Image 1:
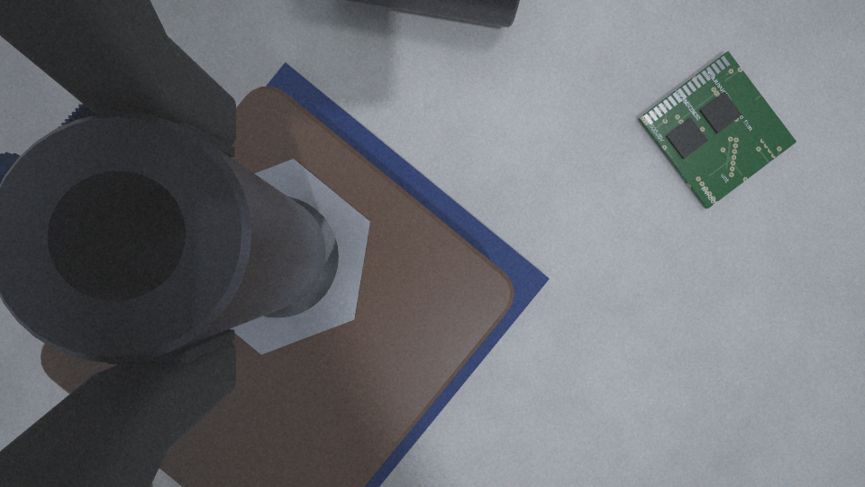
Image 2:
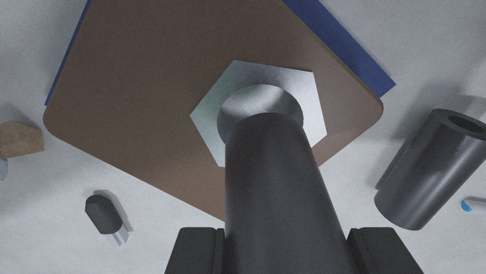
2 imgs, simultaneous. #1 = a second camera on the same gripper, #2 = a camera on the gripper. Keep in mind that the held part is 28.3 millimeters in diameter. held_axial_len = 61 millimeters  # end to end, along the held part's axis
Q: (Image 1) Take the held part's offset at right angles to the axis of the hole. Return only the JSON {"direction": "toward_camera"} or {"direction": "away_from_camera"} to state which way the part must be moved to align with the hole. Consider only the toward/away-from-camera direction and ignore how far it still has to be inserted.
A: {"direction": "away_from_camera"}

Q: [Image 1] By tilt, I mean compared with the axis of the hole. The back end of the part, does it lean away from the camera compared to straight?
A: No

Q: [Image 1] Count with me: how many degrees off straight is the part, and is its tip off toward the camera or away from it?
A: 5 degrees, away from the camera.

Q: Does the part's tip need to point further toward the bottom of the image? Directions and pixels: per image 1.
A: No

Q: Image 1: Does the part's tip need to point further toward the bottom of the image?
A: No
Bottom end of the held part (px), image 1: (267, 252)
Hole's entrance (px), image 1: (277, 256)
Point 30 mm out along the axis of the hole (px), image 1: (226, 261)
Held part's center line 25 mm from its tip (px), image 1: (230, 248)
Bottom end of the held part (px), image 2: (265, 146)
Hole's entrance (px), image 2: (260, 125)
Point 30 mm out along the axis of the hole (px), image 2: (265, 180)
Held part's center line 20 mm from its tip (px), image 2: (274, 192)
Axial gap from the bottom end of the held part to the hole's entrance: 0.0115 m
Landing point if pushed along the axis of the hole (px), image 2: (263, 128)
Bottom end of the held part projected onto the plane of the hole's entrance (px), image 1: (282, 251)

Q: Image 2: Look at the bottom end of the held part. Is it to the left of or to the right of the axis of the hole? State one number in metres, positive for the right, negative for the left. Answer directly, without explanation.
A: 0.0012

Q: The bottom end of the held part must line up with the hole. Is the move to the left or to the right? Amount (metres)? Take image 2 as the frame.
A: 0.0012 m left
